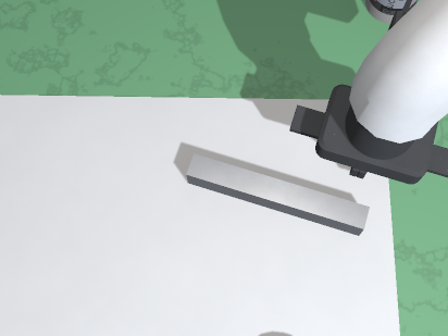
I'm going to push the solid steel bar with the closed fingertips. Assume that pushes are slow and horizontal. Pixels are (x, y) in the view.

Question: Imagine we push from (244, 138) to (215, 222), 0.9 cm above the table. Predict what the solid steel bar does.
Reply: It slides, and turns counterclockwise by about 40° (seen from above).
